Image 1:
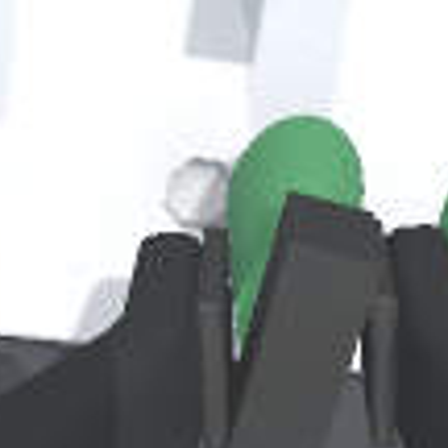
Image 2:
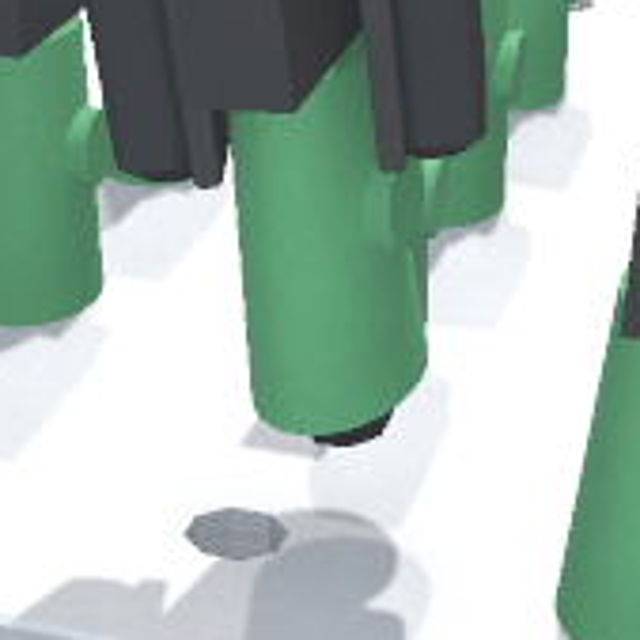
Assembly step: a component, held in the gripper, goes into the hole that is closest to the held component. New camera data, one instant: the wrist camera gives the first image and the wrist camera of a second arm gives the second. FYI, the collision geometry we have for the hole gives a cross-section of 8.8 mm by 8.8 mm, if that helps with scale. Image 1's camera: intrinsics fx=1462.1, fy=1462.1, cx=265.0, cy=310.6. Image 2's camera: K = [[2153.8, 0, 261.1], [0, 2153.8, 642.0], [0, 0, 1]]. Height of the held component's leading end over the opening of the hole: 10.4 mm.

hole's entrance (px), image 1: [203, 195]
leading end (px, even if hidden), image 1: [293, 185]
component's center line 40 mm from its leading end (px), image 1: [298, 334]
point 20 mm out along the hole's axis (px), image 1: [223, 237]
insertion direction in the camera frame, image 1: [-0.15, -0.30, 0.94]
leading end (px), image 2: [347, 423]
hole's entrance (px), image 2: [236, 533]
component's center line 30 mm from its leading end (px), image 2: [305, 107]
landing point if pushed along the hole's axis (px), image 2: [341, 525]
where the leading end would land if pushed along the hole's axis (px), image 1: [279, 166]

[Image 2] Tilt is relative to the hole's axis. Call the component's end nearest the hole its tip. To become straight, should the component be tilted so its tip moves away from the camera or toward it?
It should be tilted so its tip moves toward the camera.

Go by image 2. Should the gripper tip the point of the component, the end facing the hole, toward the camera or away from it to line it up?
Toward the camera

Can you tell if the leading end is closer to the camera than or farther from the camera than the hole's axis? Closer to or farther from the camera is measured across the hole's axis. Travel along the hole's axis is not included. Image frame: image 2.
farther

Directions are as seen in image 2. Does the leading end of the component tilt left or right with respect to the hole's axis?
right

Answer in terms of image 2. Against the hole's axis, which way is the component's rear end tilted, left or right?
left

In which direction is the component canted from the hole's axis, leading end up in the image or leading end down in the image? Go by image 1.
up
